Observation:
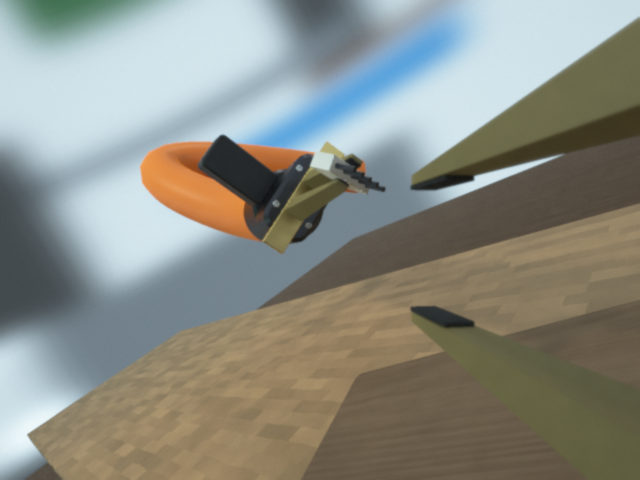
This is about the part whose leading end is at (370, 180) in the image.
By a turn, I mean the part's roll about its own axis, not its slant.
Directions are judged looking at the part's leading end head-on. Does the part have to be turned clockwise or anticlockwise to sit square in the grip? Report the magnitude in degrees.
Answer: 15.8° clockwise
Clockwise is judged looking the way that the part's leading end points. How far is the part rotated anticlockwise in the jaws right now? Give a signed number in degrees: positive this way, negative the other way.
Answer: -15.8
